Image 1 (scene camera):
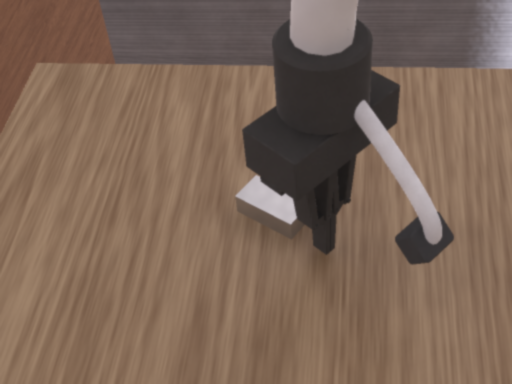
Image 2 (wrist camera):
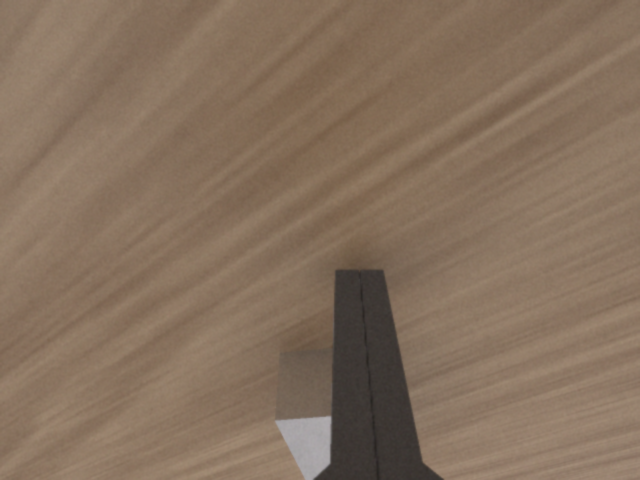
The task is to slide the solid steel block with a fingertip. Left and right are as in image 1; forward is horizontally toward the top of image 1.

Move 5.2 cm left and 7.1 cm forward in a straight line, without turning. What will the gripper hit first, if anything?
The solid steel block
